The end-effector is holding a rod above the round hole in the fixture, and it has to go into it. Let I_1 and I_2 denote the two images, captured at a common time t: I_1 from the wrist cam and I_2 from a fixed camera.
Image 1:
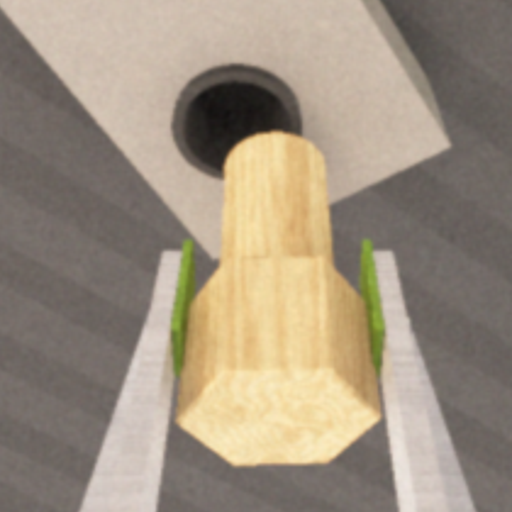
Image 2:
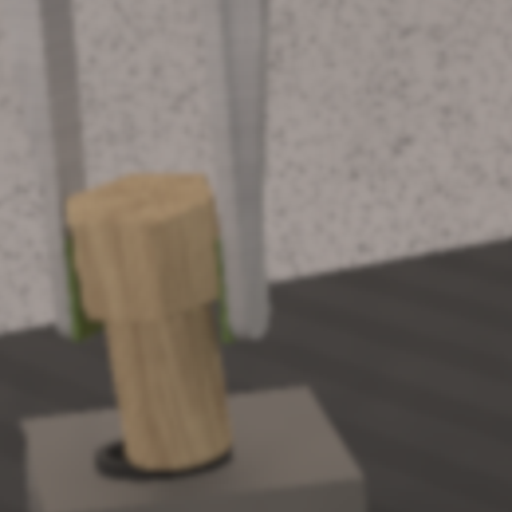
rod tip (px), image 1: (275, 169)
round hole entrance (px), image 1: (236, 128)
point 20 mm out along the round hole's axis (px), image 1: (231, 190)
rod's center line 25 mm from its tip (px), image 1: (276, 270)
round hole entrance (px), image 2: (163, 447)
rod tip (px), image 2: (180, 446)
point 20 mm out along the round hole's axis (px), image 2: (154, 349)
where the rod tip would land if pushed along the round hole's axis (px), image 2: (181, 459)
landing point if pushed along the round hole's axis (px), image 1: (275, 161)
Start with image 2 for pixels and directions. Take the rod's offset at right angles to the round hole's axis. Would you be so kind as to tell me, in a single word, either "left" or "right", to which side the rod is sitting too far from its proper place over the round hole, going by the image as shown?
right
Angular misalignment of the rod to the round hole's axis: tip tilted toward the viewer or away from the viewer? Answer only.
away
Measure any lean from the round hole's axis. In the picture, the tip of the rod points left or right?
right
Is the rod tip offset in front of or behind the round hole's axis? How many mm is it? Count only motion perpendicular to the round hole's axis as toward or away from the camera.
11.1 mm in front
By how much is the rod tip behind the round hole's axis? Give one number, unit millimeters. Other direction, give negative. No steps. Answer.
-11.1
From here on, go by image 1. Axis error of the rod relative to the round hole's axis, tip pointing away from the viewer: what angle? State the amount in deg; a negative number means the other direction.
-10
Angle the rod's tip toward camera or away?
away
